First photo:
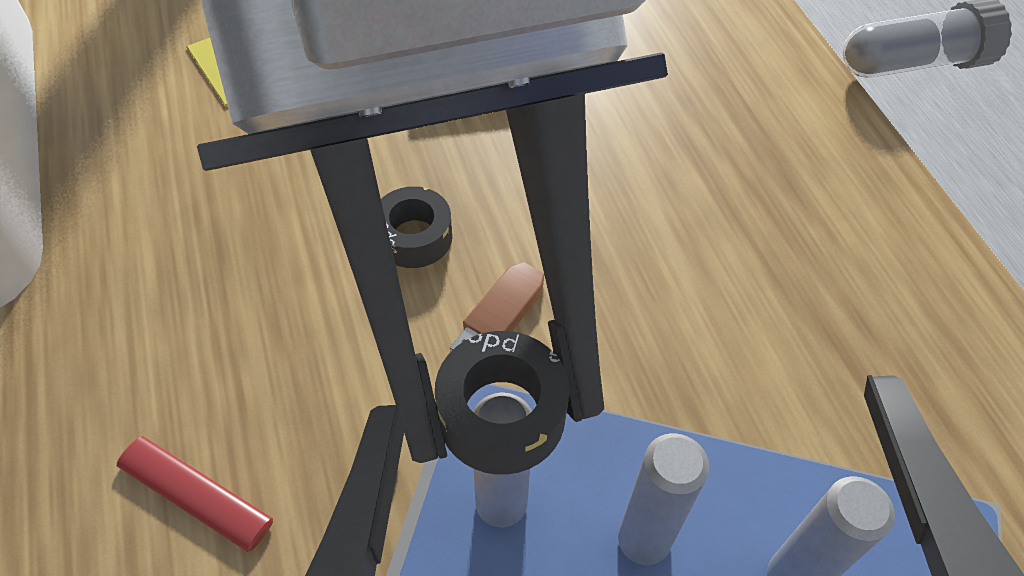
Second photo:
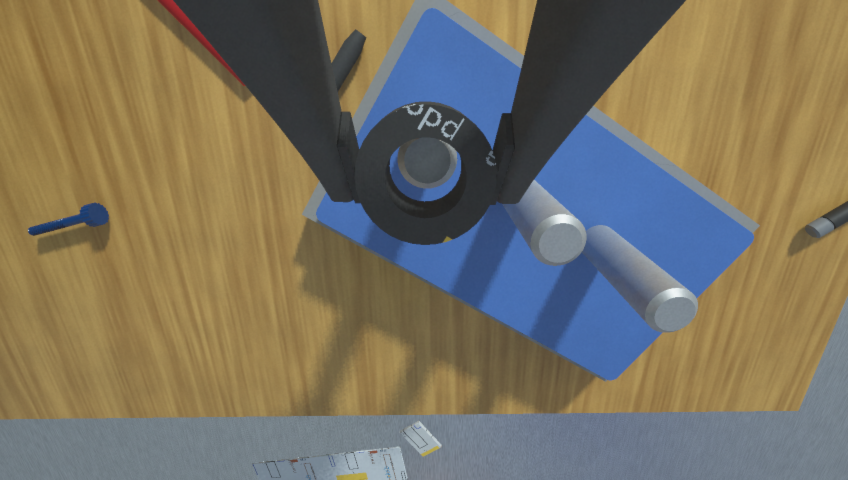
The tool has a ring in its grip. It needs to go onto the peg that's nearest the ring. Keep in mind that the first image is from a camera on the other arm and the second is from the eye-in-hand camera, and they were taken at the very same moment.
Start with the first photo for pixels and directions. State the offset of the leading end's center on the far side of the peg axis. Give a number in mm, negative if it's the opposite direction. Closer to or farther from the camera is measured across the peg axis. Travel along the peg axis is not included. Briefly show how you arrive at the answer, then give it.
Leading end at [501, 414], peg at [502, 417]
Gap along the axis ≈ 3.7 mm
Pushed straight on, it lands at [501, 421]
Its miss has a component of 3.6 px nearer to the camera
Scale that way ≈ 3.43 px/mm
Offset = 3.6 / 3.43 = 1.0 mm
Answer: -1.0

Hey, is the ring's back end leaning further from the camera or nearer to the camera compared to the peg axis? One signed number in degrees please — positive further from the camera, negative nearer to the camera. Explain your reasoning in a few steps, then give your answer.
If it were straight, the ring would be seen about 26° from end-on
It's seen about 26° from end-on
Its back end leans 26 - 26 = 0°
Answer: 0

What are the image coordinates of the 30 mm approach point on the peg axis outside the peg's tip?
[503, 361]

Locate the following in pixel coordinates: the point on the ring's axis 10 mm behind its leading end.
[501, 397]

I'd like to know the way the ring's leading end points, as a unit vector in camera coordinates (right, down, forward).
[-0.02, 0.57, 0.82]

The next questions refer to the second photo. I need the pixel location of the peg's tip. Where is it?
[427, 160]

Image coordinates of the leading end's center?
[425, 166]

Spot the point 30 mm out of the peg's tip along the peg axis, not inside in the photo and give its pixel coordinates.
[428, 187]

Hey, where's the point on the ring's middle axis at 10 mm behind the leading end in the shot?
[425, 174]

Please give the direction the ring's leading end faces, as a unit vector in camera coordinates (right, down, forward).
[0.00, -0.37, 0.93]

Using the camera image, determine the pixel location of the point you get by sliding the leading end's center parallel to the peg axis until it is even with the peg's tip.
[425, 164]
